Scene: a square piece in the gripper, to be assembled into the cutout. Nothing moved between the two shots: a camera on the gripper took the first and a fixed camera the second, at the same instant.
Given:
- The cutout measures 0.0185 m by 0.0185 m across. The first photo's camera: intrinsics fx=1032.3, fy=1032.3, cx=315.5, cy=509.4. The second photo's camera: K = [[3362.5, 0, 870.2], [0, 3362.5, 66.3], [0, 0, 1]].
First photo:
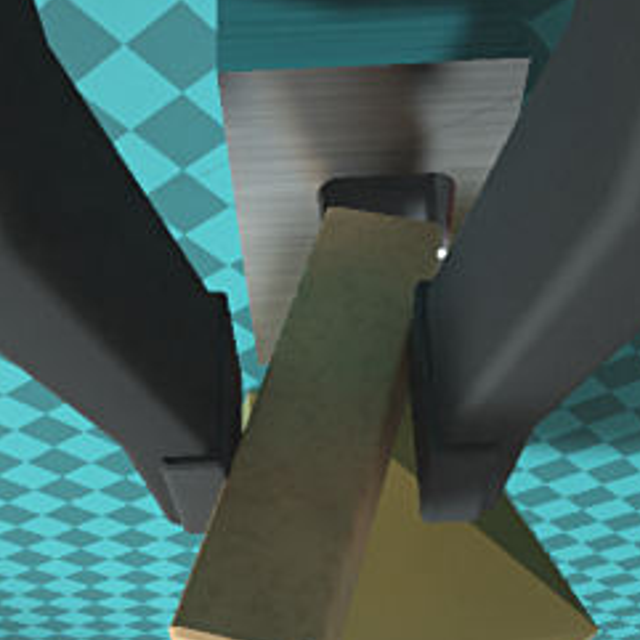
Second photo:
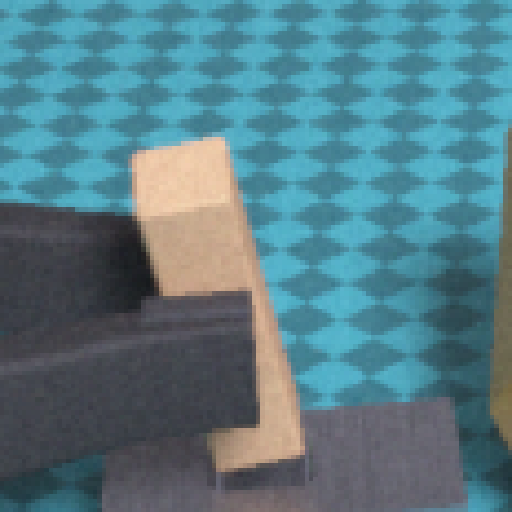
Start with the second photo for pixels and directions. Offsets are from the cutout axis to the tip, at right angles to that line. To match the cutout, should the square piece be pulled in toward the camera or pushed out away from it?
Pushed out

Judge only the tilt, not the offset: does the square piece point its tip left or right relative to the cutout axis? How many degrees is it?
right, 8°

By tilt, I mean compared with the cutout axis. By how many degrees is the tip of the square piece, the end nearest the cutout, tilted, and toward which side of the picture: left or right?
8° to the right

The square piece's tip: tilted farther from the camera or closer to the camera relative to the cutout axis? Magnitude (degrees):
farther, 17°
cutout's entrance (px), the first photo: [385, 222]
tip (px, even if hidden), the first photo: [382, 255]
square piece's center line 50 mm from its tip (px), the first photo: [291, 538]
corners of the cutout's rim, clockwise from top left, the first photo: [321, 181], [453, 175], [442, 259], [324, 264]
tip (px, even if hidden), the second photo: [257, 433]
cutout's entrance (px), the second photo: [260, 459]
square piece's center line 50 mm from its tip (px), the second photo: [202, 250]
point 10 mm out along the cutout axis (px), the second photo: [257, 414]
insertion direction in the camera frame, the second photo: [-0.02, 0.90, 0.43]
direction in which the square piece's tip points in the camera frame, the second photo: [0.07, 0.72, 0.69]
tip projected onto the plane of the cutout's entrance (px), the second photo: [259, 462]
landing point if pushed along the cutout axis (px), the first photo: [380, 221]

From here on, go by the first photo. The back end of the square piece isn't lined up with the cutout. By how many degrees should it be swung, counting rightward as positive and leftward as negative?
+16°

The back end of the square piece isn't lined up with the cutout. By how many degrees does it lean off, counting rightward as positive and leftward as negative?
-16°
